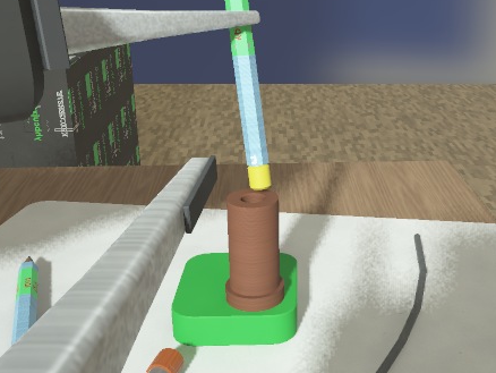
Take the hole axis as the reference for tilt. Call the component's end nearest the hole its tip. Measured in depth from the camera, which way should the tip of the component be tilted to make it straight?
Away from the camera
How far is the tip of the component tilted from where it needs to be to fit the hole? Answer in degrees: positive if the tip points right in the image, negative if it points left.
+6°
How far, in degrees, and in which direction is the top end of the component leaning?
6° to the left
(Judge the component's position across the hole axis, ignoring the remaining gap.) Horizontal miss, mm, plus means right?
4 mm
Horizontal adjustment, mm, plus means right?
-4 mm
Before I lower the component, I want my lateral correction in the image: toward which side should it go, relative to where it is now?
The left.
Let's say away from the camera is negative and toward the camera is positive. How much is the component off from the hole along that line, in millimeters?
-2 mm
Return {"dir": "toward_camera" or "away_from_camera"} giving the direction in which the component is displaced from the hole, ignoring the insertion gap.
{"dir": "away_from_camera"}
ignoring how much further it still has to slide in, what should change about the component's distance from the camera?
make it closer
